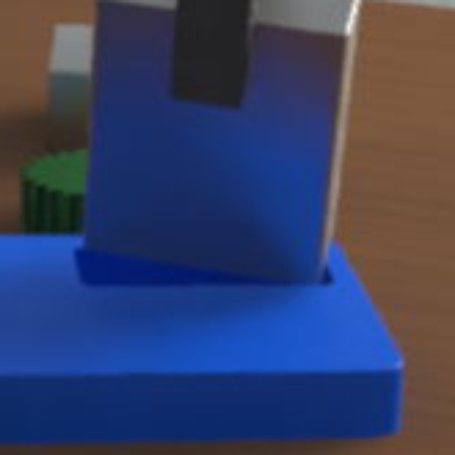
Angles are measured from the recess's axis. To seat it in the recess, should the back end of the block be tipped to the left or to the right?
left
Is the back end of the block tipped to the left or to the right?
right
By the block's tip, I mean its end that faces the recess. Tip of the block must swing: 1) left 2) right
2
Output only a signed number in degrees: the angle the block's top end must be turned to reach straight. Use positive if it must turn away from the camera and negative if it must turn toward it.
18
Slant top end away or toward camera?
away
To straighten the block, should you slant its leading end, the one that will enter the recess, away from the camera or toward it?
toward
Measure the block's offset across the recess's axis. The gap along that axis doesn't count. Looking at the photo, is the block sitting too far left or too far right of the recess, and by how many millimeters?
Too far right, 1 mm
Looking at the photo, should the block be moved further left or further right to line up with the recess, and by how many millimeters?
Further left, 1 mm
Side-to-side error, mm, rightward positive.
1 mm
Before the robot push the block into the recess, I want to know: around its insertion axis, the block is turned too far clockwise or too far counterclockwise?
Too far clockwise
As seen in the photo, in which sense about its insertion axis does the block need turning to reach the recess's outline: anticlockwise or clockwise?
anticlockwise
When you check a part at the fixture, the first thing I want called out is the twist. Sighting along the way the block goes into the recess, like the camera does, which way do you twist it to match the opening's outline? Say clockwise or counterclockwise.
counterclockwise
